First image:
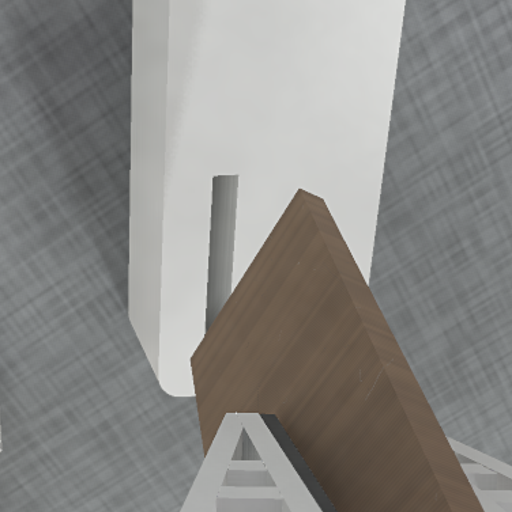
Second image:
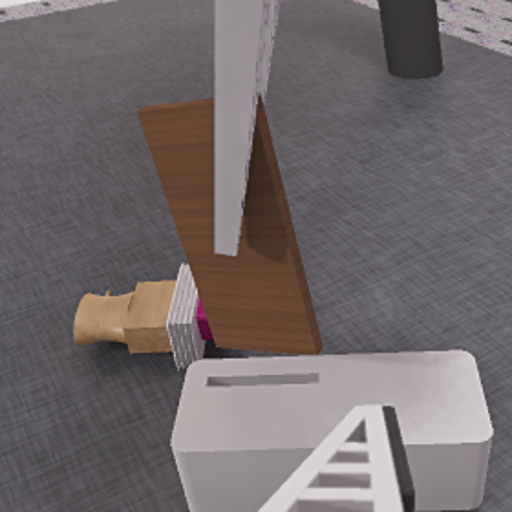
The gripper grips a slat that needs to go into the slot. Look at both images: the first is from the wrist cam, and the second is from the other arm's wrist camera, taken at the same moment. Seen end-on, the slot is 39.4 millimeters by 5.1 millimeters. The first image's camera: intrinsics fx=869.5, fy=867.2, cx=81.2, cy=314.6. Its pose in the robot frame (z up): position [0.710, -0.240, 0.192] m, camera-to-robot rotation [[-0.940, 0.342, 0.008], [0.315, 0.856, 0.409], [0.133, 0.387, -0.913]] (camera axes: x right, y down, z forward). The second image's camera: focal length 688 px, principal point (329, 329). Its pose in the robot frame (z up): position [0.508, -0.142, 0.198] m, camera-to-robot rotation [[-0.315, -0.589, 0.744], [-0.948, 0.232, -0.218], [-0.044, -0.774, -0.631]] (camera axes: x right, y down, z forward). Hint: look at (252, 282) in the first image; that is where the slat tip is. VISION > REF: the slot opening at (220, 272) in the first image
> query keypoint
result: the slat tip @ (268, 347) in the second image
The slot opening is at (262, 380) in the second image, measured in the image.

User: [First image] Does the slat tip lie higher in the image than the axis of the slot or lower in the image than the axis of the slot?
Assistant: Higher
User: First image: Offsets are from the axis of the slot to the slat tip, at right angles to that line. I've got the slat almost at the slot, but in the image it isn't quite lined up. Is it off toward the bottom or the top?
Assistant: top
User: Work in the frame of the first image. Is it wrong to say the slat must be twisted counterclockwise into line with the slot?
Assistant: No
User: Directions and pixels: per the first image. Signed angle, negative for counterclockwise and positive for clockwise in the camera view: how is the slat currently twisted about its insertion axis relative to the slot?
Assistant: 24.3°
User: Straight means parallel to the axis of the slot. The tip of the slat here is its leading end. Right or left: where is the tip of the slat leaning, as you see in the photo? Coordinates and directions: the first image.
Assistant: right
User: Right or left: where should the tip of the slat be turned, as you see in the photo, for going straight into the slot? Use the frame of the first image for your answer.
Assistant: left
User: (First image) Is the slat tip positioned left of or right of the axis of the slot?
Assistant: Right
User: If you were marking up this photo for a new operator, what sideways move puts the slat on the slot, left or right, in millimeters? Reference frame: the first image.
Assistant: Left, 1.3 mm
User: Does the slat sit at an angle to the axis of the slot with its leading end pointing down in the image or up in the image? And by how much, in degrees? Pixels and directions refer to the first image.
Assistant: 9.2° up
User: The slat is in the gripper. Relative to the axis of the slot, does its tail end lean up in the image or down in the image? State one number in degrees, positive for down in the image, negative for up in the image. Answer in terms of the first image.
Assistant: +9.2
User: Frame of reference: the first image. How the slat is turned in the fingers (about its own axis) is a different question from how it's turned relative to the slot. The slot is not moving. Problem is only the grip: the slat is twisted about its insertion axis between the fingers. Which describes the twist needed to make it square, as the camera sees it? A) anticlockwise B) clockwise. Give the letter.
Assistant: A
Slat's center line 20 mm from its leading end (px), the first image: (270, 344)
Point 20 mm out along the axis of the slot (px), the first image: (251, 310)
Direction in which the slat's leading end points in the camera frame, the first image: [0.02, -0.53, 0.85]
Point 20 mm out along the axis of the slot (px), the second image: (256, 335)
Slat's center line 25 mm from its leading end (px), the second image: (248, 281)
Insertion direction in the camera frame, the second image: [0.04, 0.77, 0.63]
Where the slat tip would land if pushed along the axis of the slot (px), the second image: (273, 382)
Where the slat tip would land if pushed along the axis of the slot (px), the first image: (227, 254)
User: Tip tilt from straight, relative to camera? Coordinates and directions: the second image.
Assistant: 10.2° toward the camera.
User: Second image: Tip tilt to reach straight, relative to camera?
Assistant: 10.2° away from the camera.
